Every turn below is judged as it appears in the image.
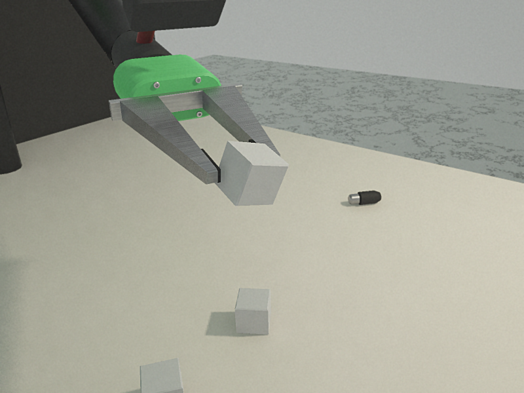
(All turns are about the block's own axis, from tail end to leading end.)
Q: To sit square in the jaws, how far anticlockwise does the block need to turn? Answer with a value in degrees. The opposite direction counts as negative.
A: 18
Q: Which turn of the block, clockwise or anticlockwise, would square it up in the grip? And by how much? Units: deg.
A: 18° anticlockwise
